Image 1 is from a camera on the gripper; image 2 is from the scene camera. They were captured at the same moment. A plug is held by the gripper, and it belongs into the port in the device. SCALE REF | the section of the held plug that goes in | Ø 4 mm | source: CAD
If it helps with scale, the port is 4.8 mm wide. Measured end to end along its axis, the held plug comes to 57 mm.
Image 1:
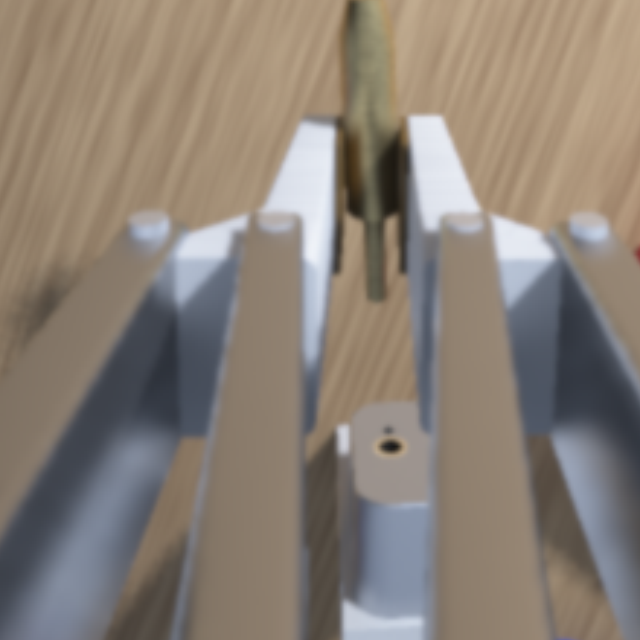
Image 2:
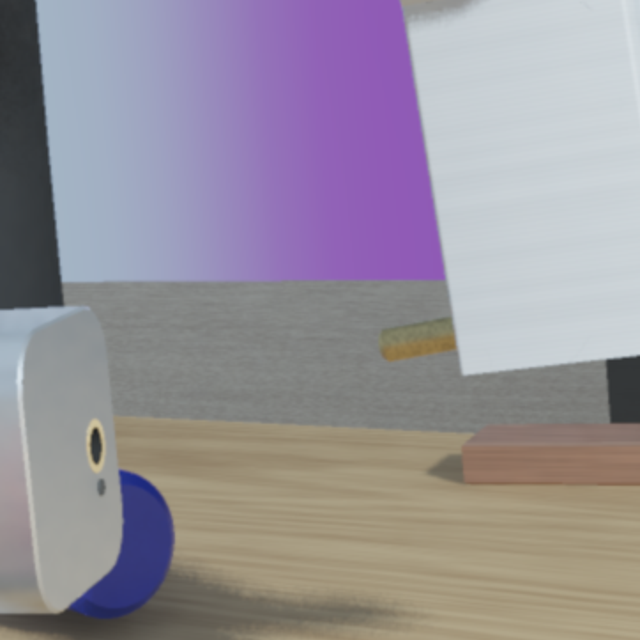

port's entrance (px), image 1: (390, 446)
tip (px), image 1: (377, 299)
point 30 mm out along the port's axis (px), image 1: (392, 300)
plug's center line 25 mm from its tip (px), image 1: (371, 171)
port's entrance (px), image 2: (95, 445)
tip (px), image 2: (381, 346)
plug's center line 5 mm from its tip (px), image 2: (423, 338)
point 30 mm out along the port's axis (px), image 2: (338, 440)
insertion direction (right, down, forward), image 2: [-0.90, 0.05, 0.42]
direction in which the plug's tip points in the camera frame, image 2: [-0.90, 0.19, 0.39]
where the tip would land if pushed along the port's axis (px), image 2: (97, 358)
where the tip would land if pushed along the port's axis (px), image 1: (375, 481)
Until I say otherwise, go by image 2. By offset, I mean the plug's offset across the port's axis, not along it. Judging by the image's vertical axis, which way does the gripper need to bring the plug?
Down
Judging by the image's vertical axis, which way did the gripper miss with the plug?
Up
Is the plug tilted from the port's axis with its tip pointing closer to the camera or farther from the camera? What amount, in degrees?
2° closer
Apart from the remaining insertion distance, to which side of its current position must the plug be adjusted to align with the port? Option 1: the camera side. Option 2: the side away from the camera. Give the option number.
1
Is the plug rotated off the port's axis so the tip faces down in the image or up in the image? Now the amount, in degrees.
8° down
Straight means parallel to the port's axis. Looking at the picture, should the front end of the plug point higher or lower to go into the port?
higher
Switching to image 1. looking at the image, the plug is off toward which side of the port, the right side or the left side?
the left side
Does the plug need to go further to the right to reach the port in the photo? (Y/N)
Y
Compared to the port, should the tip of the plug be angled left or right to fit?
Left.
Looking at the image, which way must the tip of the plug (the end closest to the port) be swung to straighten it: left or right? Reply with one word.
left
